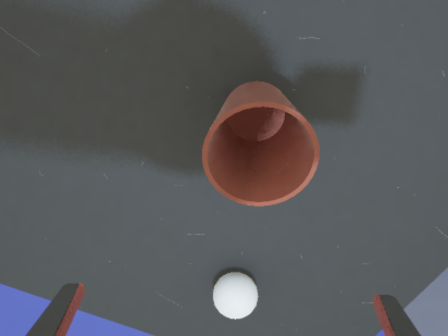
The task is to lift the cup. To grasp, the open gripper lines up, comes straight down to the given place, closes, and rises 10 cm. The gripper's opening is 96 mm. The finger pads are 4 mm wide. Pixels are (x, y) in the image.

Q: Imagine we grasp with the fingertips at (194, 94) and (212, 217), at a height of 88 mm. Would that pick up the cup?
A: No.
